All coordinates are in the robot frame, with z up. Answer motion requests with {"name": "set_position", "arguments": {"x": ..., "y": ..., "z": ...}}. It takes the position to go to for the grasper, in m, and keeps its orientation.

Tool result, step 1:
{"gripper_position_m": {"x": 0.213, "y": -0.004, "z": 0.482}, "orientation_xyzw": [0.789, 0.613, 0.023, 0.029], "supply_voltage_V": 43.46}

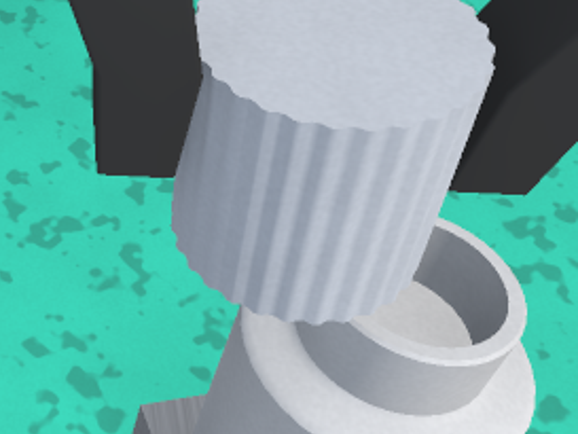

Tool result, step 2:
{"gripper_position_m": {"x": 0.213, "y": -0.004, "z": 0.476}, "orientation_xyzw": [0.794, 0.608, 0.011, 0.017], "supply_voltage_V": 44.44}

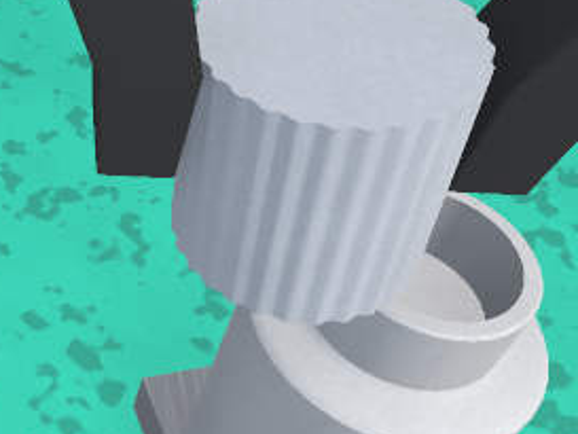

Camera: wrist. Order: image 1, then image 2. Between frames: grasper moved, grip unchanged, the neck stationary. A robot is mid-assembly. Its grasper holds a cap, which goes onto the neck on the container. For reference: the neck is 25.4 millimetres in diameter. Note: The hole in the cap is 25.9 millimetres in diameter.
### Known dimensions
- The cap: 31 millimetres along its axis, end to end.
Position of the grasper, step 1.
{"x": 0.213, "y": -0.004, "z": 0.482}

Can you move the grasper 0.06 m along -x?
{"name": "set_position", "arguments": {"x": 0.153, "y": -0.004, "z": 0.476}}
